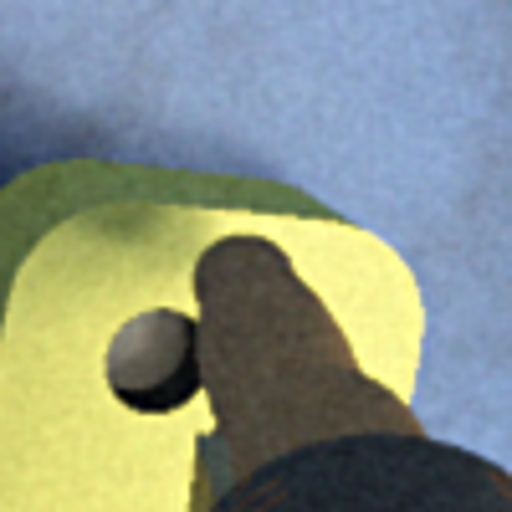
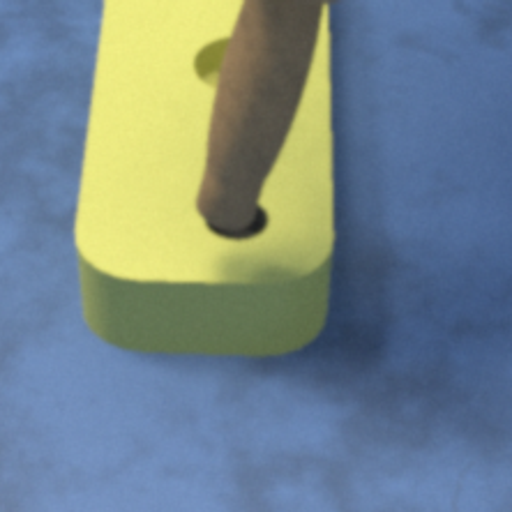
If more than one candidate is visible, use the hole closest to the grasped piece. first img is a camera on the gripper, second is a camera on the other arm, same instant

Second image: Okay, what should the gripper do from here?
Tilt the grasped piece's back end 13° left and 4° to the near side, pivoting on its tip. Move the grasped piece 2 mm right and 10 mm to the far side. Then guide it straight in.
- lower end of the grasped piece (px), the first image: [243, 279]
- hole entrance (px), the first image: [158, 362]
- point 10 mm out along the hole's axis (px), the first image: [202, 406]
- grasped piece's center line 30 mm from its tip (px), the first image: [306, 443]
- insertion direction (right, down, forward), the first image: [-0.16, -0.18, 0.97]
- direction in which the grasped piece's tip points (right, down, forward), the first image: [0.08, -0.22, 0.97]
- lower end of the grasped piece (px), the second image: [224, 211]
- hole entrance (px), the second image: [236, 218]
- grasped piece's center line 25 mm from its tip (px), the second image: [274, 39]
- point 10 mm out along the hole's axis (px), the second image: [237, 159]
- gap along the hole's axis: 10 mm
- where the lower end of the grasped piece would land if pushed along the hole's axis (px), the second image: [223, 267]
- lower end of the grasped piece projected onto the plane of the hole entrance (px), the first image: [199, 243]
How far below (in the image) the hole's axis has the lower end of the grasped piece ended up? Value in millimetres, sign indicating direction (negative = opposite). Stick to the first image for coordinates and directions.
-10
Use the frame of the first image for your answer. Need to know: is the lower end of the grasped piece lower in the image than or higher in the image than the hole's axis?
higher
